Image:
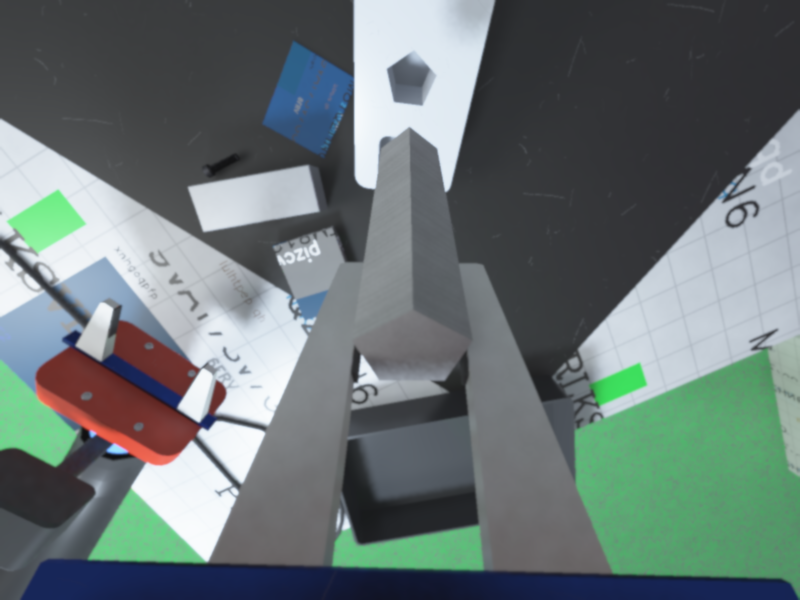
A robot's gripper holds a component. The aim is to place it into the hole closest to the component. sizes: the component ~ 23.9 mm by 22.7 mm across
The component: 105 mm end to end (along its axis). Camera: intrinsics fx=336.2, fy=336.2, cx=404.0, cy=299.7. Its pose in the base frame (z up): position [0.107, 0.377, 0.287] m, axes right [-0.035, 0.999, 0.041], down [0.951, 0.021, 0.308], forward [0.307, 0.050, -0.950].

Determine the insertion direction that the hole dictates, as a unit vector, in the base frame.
[-0.55, 0.04, -0.84]

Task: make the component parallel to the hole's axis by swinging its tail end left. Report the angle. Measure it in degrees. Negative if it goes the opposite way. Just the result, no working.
1

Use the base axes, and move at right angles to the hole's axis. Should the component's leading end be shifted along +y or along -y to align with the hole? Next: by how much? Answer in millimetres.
0 mm

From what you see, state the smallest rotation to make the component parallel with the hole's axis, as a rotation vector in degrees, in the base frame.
[1, 8, 0]

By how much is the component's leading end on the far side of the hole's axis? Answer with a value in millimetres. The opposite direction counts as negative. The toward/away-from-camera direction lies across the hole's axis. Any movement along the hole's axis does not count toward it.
5

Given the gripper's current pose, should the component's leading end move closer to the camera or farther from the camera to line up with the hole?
Closer

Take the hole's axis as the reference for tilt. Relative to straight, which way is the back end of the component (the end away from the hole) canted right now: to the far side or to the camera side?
Camera side

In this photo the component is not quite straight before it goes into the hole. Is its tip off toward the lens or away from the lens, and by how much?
Away from the lens, 8°

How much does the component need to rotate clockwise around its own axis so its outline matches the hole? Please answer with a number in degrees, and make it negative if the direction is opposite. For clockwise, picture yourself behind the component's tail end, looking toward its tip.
7

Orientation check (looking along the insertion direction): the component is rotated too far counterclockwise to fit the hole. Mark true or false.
True

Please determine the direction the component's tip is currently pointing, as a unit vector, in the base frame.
[-0.43, 0.03, -0.90]

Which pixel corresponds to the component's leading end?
[409, 157]

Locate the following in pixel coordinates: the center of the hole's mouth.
[410, 81]

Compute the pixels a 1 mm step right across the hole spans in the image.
1.8

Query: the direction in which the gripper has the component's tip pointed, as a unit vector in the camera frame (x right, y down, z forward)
[0.00, -0.69, 0.73]

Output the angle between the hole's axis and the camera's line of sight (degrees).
18°

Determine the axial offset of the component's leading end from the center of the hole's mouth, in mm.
74 mm

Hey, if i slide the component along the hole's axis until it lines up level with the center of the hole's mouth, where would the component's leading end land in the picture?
[410, 91]

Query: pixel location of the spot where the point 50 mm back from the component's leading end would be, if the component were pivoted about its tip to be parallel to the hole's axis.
[407, 233]
